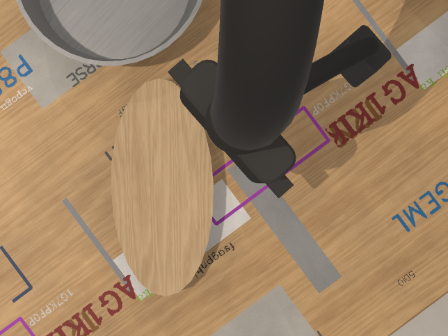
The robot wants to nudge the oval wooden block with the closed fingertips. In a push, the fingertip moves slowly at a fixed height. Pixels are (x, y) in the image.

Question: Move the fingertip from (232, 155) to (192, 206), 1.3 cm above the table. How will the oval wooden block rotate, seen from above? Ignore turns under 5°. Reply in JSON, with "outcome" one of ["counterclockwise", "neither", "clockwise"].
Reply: {"outcome": "clockwise"}
